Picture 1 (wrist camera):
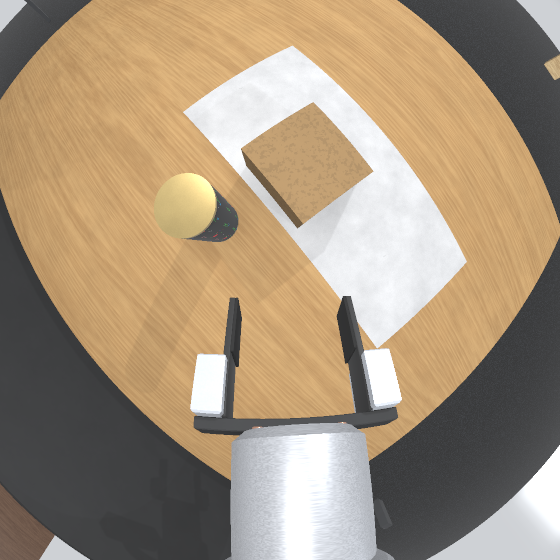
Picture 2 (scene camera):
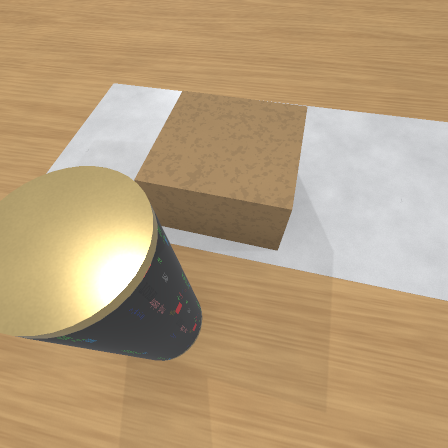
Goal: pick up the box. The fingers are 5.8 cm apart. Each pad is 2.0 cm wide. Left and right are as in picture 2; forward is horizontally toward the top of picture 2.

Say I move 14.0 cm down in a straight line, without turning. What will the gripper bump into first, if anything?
Nothing
